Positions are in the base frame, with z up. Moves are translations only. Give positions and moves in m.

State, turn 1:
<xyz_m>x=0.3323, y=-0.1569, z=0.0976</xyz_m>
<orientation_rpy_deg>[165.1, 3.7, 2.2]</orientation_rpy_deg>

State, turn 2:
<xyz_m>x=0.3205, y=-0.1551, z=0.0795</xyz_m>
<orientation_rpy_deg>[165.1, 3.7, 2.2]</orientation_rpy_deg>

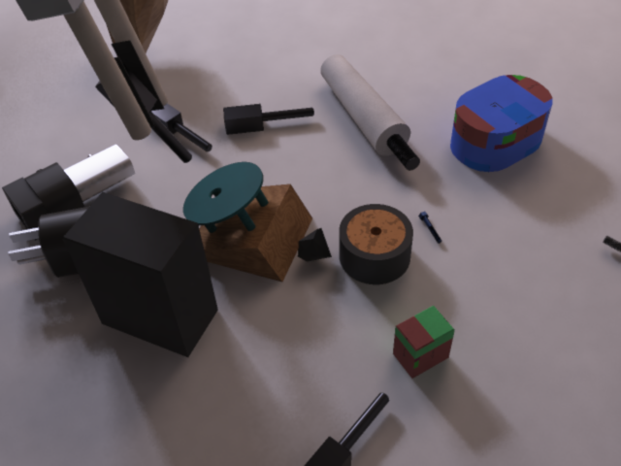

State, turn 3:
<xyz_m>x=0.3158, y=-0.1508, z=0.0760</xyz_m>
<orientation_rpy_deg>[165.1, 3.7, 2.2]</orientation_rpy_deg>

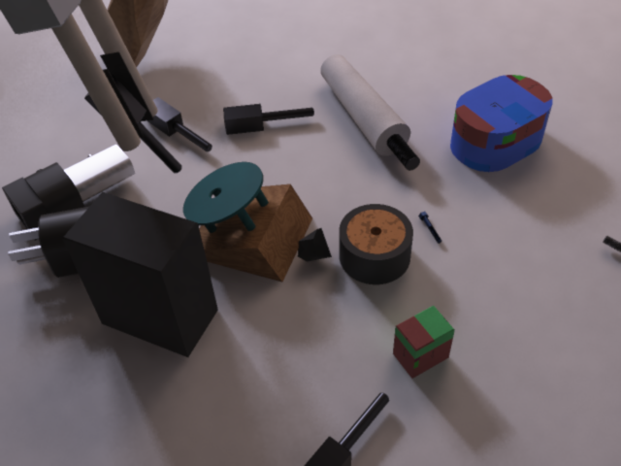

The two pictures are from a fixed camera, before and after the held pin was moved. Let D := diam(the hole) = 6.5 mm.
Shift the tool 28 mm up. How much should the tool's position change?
x=0.0000, y=0.0000, z=0.0280

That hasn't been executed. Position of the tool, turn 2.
x=0.3205, y=-0.1551, z=0.0795
